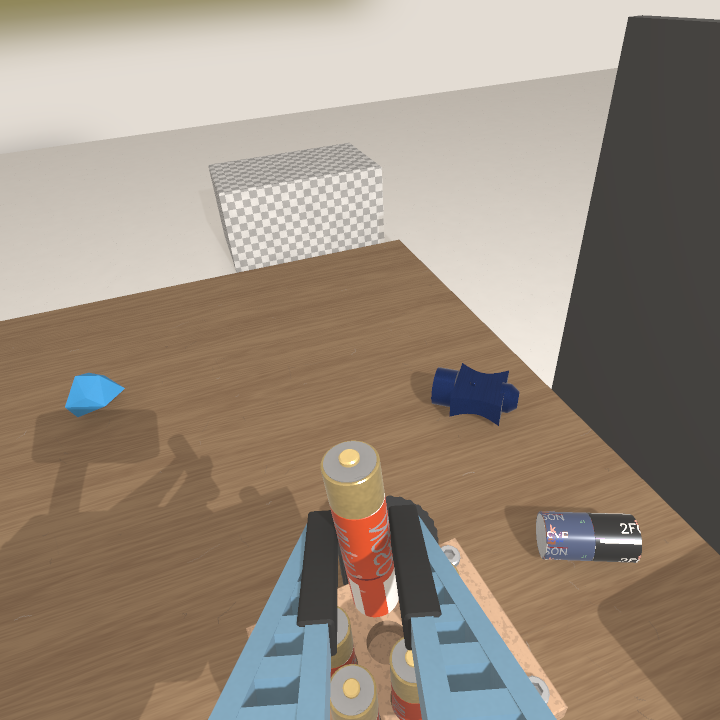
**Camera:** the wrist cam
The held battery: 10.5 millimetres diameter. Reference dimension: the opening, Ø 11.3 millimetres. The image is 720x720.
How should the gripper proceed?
Tilt the held battery's rear end 3 degrees right, pivoting on its tip. Move the held battery 2 mm right and 3 mm away from the camera. Then push it straight in.
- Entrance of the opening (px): (387, 641)
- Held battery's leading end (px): (376, 595)
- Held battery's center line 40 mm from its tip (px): (352, 475)
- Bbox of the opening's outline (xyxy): [366, 620, 409, 664]
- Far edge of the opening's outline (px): (386, 620)
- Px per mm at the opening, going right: 3.8
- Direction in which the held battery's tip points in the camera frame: [0.12, 0.80, 0.59]
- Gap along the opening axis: 30 mm
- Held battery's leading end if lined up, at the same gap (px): (383, 580)
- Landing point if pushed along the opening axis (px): (381, 655)
